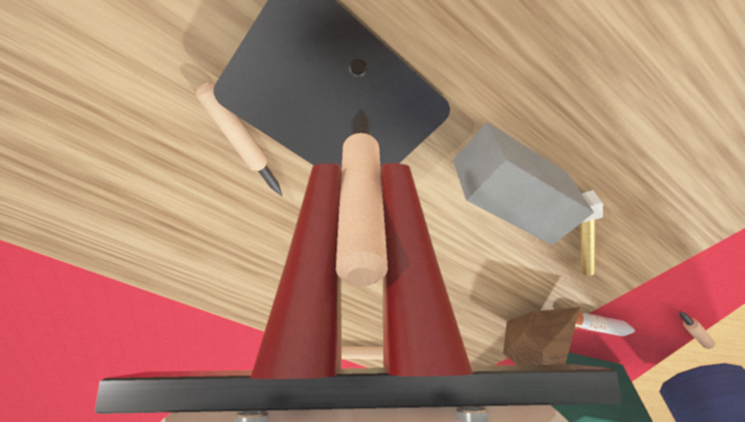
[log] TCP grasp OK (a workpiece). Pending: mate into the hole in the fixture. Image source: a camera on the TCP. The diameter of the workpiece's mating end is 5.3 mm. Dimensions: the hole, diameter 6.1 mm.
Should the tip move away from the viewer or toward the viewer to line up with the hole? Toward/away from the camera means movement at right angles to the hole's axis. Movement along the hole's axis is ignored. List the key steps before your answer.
Tip at (360, 109), hole at (358, 67)
Gap along the axis ≈ 43.2 mm
Pushed straight in, it lands at (360, 58)
Its miss has a component of 9.1 px toward the viewer
Scale that way ≈ 2.53 px/mm
Offset = 9.1 / 2.53 = 3.6 mm
=> away
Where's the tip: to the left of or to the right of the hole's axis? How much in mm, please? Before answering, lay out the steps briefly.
Tip at (360, 109), hole at (358, 67)
Gap along the axis ≈ 43.2 mm
Pushed straight in, it lands at (360, 58)
Its miss has a component of 2.3 px to the right
Scale that way ≈ 2.54 px/mm
Offset = 2.3 / 2.54 = 0.9 mm
=> 0.9 mm right
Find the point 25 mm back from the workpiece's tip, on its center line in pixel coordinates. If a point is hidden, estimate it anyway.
(361, 154)
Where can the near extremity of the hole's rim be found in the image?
(358, 60)
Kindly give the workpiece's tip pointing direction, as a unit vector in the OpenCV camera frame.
[-0.02, -0.65, 0.76]
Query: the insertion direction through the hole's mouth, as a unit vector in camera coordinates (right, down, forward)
[-0.02, -0.65, 0.76]
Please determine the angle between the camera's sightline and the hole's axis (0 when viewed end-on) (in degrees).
21
